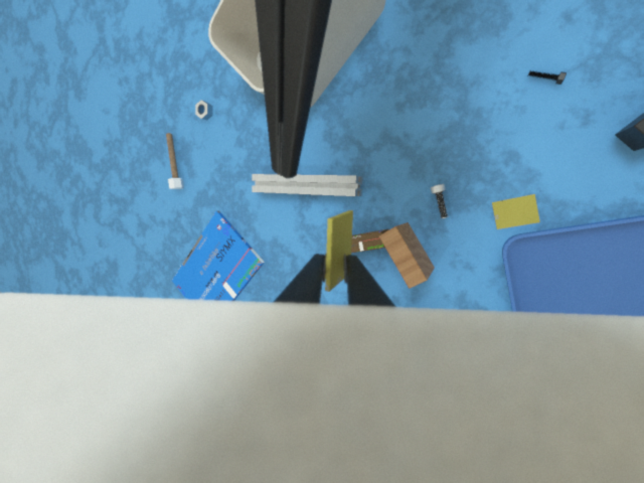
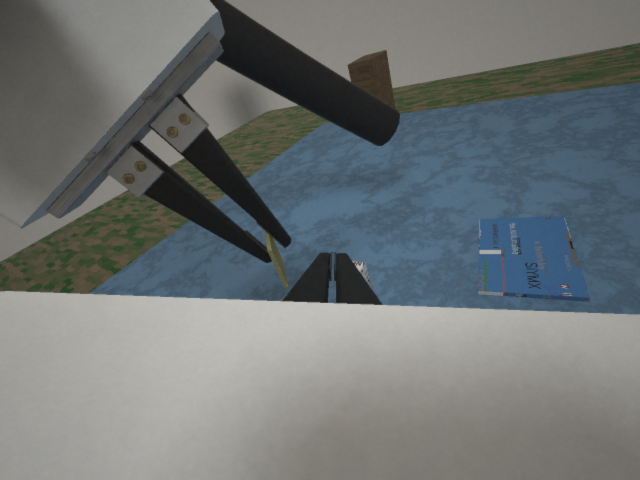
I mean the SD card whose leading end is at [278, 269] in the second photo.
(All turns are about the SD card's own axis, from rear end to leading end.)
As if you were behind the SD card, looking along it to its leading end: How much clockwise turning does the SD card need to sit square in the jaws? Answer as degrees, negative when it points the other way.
+23
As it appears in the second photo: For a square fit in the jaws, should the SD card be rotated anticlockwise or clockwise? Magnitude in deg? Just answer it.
23 degrees anticlockwise
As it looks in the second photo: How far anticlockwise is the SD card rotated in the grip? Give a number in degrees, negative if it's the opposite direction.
-23
